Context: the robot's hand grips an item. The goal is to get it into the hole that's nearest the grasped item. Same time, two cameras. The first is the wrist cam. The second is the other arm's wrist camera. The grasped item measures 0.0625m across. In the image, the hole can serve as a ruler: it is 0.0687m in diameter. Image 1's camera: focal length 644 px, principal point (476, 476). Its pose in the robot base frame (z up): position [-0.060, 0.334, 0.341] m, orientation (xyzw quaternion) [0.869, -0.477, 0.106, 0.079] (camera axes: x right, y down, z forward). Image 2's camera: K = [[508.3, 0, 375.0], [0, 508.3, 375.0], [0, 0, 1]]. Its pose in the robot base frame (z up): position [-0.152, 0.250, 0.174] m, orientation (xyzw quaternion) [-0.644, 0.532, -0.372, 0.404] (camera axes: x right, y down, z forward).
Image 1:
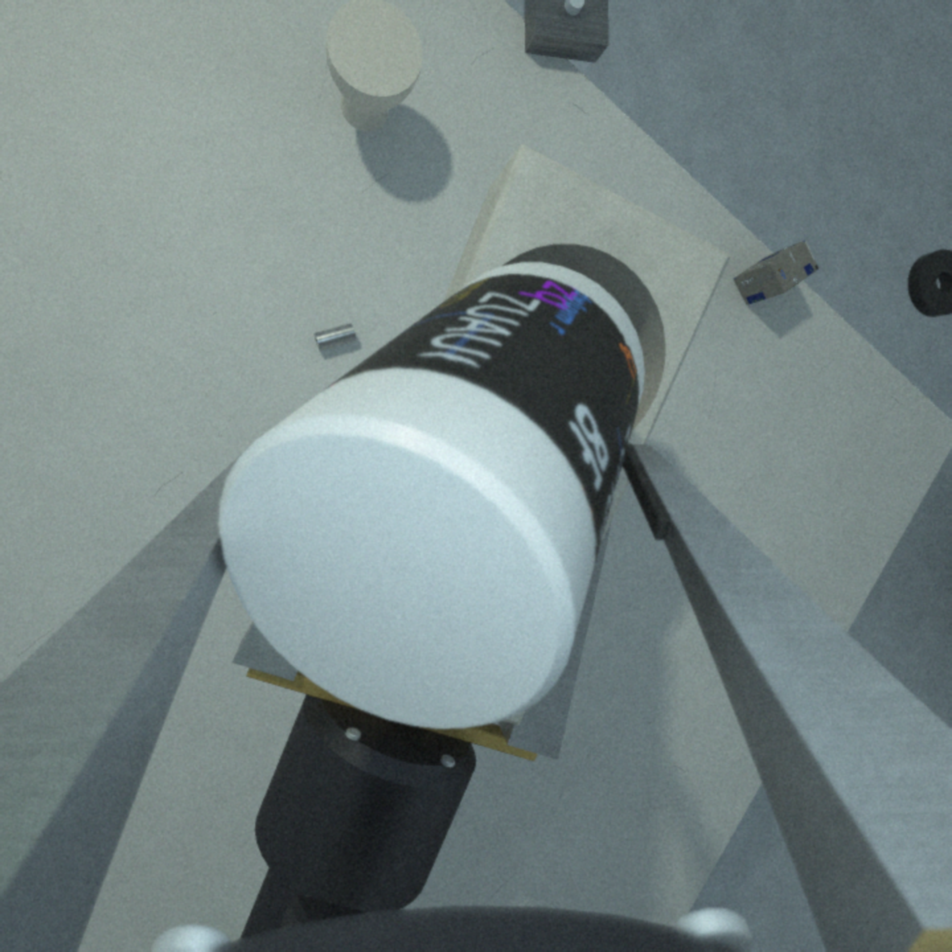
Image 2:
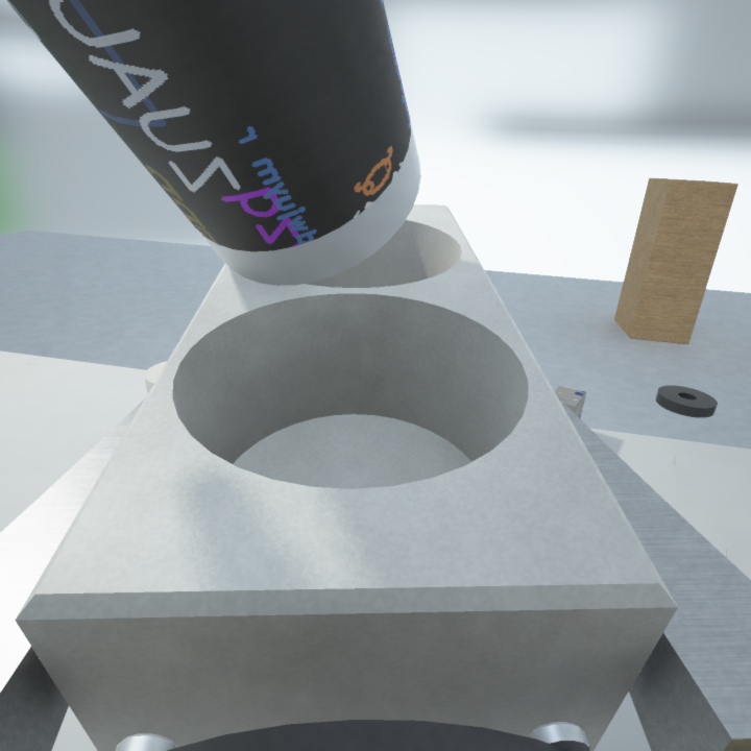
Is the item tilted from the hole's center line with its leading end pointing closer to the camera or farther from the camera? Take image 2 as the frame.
farther
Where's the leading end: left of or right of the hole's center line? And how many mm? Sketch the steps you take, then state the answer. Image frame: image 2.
Leading end at (314, 198), hole at (353, 244)
Gap along the axis ≈ 16.6 mm
Pushed straight in, it lands at (316, 254)
Its miss has a component of 37.3 px left
Scale that way ≈ 3.22 px/mm
Offset = 37.3 / 3.22 = 11.6 mm
Answer: left, 11.6 mm
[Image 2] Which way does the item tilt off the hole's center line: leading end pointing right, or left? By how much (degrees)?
right, 18°
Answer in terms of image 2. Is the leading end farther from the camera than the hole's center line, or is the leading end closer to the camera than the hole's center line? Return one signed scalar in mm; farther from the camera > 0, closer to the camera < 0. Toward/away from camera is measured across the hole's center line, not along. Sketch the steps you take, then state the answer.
Image 2: leading end at (314, 198), hole at (353, 244)
Image 1: leading end at (535, 370), hole at (565, 355)
Let g be the gap along the axis, d the offset away from image 2's camera, and s the offset to the right in image 2
s ≈ -11.6 mm
In image 2 it looks 12.7 mm out along the axis: 0.95 g + 0.32 d + 0.01 s = 12.7
In image 1 it looks 4.3 mm across the axis (down is positive): -0.93 d + 0.36 s = 4.3
Solving: g = 16.6 mm, d = -9.1 mm
Answer: -9.1
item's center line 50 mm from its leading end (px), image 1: (483, 446)
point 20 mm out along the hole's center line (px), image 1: (585, 355)
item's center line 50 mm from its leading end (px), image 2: (223, 15)
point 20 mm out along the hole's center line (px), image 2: (353, 179)
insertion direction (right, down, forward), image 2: [-0.02, 0.84, 0.55]
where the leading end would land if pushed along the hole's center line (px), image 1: (522, 369)
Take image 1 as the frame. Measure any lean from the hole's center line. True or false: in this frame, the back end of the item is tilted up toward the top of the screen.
False
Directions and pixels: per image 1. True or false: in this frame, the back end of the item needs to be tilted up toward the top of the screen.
True
